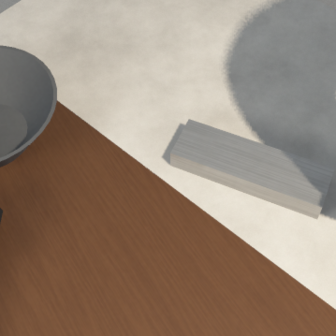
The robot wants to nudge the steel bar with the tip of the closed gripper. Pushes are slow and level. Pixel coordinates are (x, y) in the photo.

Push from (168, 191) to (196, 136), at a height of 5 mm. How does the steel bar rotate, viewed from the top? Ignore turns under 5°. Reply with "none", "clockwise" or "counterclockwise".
clockwise
